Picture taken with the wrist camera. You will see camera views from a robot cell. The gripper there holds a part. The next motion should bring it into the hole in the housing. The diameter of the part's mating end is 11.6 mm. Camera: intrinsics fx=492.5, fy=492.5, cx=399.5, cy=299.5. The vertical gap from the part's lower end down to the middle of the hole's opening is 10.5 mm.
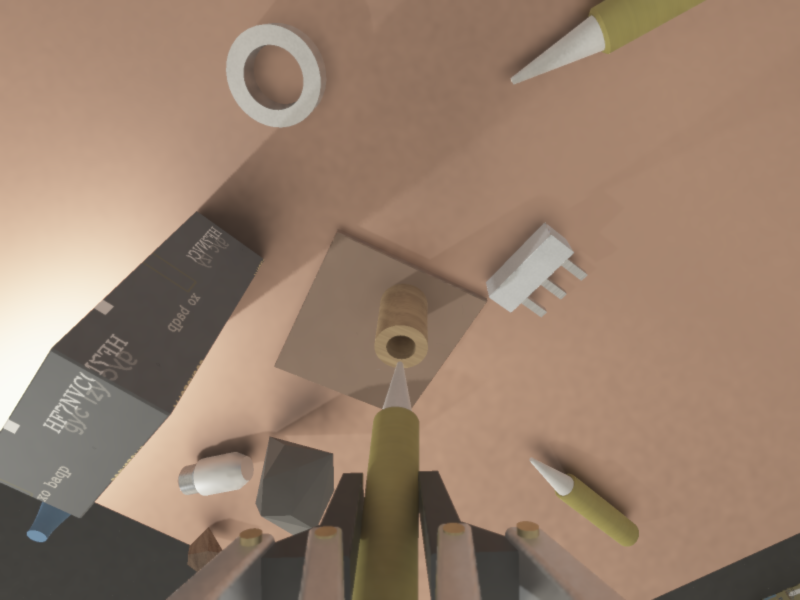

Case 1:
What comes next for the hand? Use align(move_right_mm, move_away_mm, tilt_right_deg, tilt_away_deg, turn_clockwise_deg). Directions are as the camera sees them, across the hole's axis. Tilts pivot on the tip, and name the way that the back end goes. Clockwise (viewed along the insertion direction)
align(0.0, 0.0, 0, 0, 0)
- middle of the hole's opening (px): (401, 347)
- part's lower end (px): (400, 363)
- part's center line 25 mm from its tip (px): (397, 409)
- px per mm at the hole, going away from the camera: 2.0
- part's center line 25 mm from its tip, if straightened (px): (397, 409)
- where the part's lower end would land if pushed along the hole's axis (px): (401, 347)
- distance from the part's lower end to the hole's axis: 0.000 m
